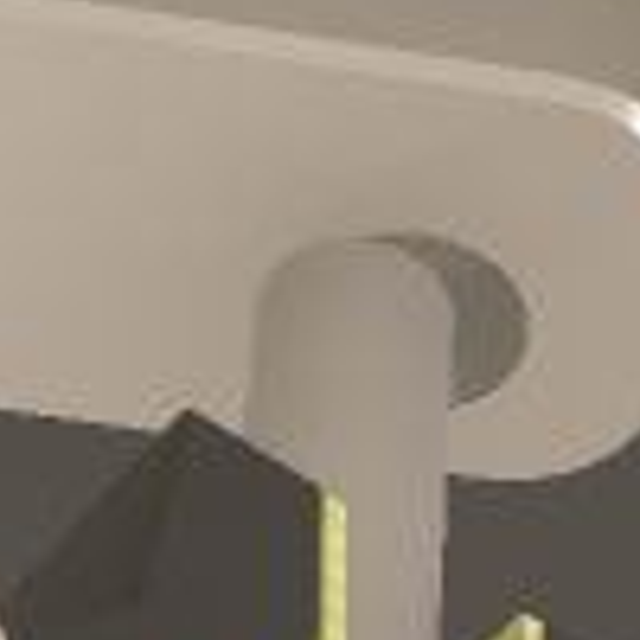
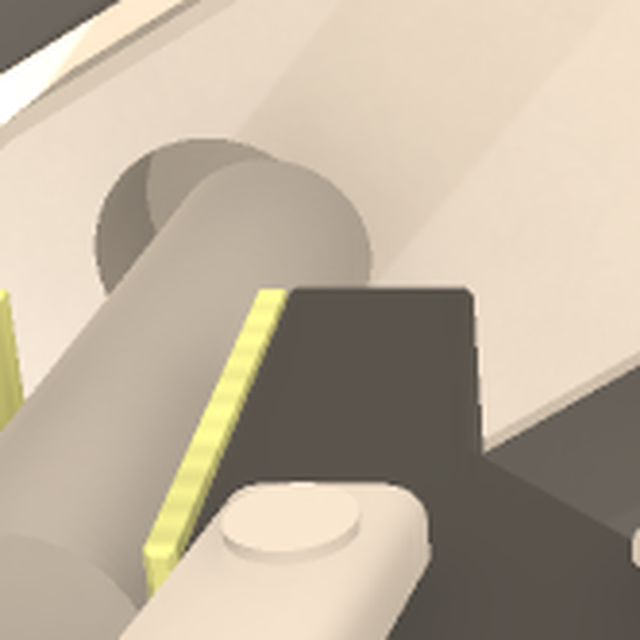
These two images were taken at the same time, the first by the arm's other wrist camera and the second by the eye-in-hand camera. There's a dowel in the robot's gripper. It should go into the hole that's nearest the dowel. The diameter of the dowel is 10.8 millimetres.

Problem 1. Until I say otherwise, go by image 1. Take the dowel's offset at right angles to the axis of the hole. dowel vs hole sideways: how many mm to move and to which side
3.1 mm, right

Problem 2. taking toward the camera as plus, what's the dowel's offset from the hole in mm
+1.5 mm

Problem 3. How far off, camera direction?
1.5 mm too close to the camera.
